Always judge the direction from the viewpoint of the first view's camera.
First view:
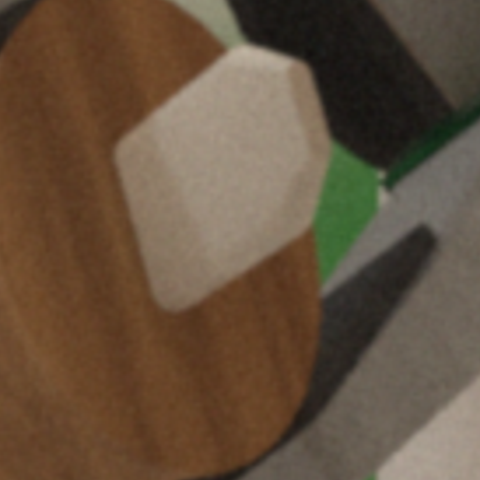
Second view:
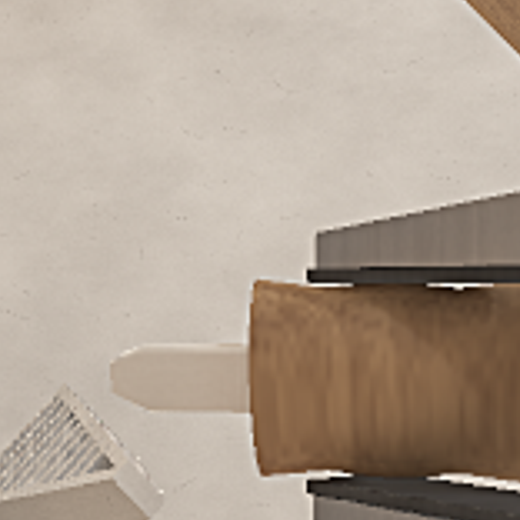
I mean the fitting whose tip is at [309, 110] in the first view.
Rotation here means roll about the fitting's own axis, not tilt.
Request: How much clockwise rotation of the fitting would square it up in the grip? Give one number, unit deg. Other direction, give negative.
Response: -25
